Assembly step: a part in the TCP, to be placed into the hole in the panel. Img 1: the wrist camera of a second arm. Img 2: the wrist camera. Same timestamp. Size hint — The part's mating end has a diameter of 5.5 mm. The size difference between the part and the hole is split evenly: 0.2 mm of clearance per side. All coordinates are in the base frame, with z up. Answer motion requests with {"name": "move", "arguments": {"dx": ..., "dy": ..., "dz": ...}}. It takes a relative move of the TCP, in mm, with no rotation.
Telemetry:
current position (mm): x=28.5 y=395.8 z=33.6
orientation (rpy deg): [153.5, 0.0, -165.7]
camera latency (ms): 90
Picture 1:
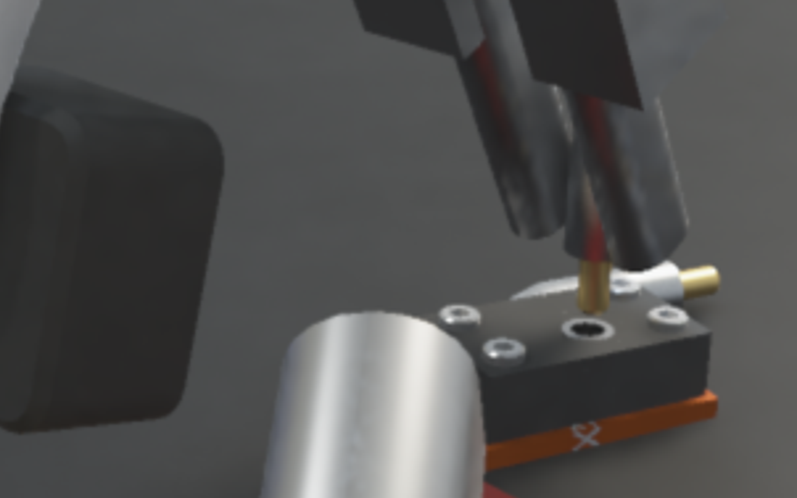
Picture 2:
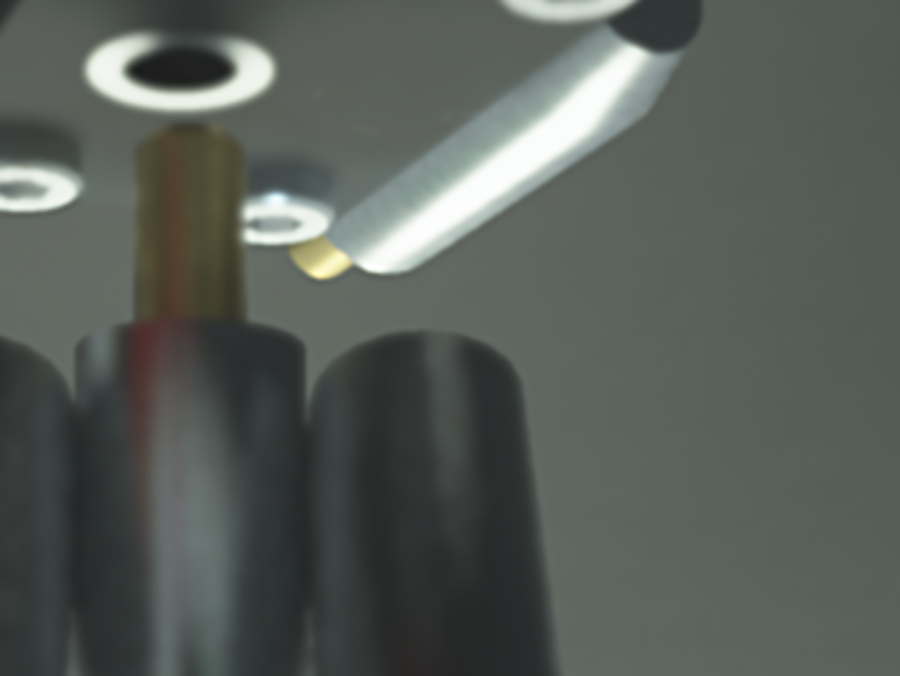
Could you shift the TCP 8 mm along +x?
{"name": "move", "arguments": {"dx": 8.0, "dy": 0.0, "dz": 0.0}}
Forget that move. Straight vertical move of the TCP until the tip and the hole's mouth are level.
{"name": "move", "arguments": {"dx": 0.0, "dy": 0.0, "dz": -2.8}}
